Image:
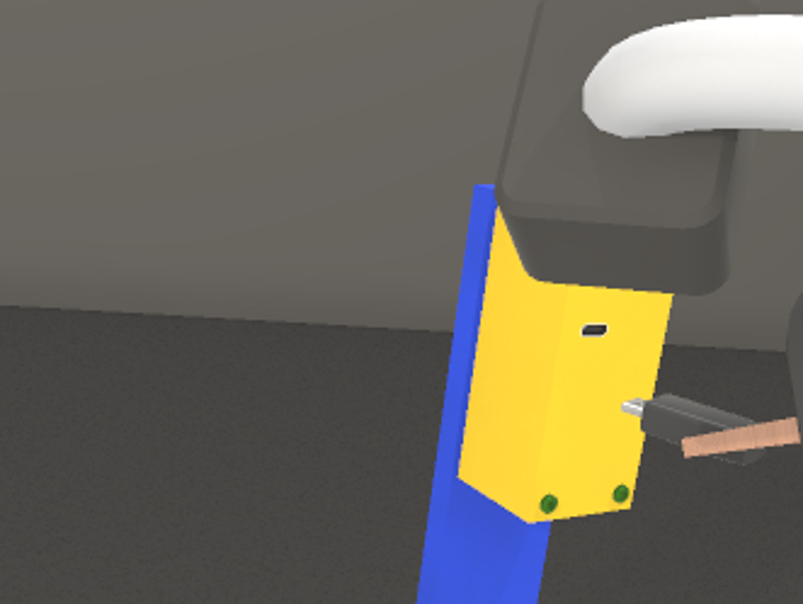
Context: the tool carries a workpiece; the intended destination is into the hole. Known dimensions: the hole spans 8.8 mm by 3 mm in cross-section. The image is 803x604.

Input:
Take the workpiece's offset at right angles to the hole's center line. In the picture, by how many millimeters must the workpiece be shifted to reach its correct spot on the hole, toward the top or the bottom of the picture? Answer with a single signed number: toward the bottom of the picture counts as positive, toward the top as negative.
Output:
-13.6 mm

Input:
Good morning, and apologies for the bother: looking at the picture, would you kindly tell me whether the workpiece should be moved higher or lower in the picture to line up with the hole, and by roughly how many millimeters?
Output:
Higher, by 13.6 mm

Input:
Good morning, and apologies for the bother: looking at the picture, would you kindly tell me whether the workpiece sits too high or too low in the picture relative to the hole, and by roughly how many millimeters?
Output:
Too low, by 13.6 mm

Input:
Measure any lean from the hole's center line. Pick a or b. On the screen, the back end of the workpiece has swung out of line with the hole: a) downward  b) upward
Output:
b

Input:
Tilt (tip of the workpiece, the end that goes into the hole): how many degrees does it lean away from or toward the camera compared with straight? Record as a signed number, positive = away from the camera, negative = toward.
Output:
-14°

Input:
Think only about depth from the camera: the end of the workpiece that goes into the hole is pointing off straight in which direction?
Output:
Toward the camera

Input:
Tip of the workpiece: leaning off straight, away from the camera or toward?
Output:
Toward

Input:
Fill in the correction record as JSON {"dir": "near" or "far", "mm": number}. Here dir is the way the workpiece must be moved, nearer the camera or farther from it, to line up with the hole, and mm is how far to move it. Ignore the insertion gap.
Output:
{"dir": "far", "mm": 6.8}
